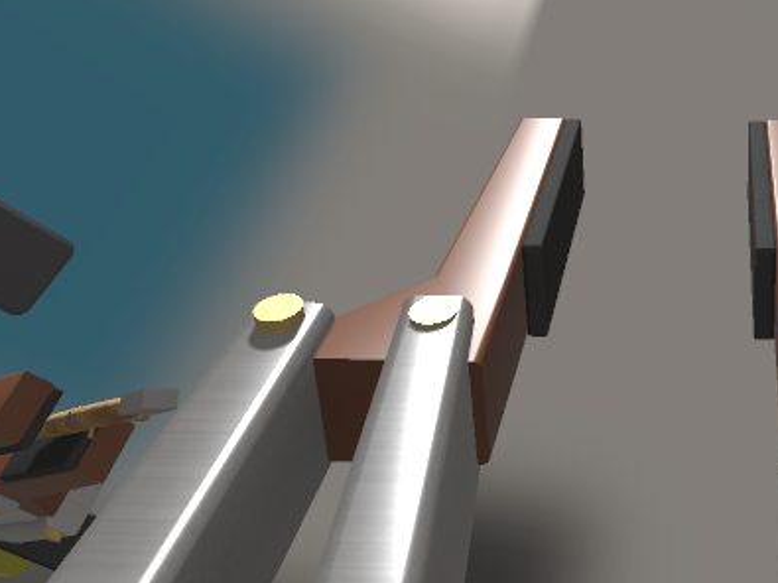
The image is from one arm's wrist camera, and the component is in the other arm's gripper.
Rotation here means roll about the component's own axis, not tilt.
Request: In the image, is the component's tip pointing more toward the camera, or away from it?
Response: Toward
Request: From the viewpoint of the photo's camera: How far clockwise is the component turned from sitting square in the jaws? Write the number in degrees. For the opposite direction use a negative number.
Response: -25
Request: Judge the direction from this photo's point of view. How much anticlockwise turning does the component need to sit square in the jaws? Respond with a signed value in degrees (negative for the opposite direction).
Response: -25
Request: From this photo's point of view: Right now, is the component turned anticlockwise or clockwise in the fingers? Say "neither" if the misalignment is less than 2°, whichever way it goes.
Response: Anticlockwise
